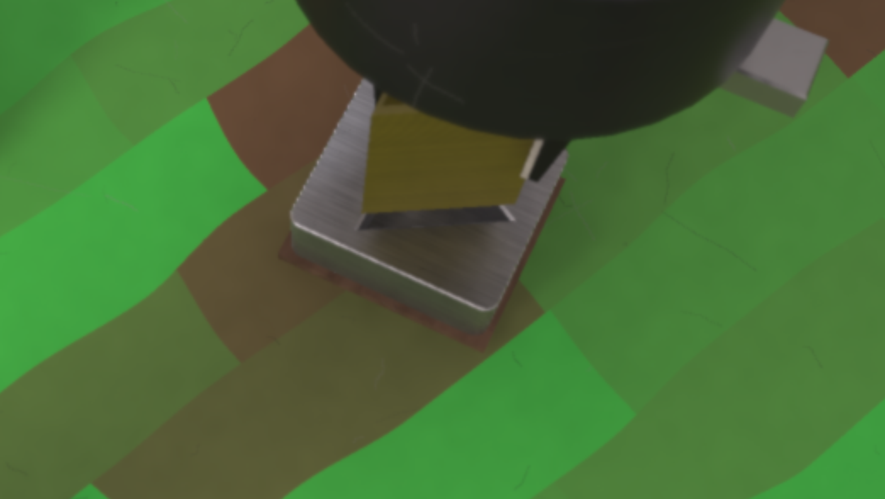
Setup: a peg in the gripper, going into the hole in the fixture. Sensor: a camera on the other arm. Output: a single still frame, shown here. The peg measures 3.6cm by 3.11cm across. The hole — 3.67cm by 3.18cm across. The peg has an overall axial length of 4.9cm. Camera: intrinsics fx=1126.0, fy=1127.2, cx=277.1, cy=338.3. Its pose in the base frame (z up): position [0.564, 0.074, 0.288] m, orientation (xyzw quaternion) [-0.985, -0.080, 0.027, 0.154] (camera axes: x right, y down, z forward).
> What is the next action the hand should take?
It's lined up and straight, so push it straight in.
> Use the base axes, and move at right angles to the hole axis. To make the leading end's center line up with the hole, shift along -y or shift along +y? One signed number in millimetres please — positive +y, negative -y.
0.0
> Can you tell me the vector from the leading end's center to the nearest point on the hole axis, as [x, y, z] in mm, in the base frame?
[-0.1, 0.0, 0.0]
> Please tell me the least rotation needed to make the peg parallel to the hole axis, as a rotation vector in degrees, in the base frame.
[0, 0, 0]
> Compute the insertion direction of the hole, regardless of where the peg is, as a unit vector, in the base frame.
[0.00, 0.00, -1.00]
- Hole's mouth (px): [430, 183]
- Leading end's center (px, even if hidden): [433, 170]
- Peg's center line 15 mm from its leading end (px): [440, 141]
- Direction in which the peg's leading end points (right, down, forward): [0.03, 0.31, 0.95]
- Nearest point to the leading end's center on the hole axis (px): [433, 170]
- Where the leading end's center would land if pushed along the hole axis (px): [430, 183]
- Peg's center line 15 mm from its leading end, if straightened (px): [440, 140]
